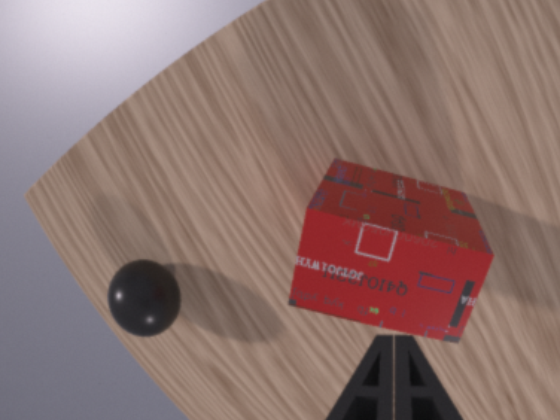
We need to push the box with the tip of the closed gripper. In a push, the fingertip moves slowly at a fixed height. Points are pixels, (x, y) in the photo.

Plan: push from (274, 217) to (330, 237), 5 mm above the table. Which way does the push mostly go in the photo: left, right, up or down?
right

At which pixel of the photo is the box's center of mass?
(389, 241)

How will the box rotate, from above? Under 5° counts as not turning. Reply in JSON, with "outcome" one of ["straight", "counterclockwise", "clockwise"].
{"outcome": "counterclockwise"}
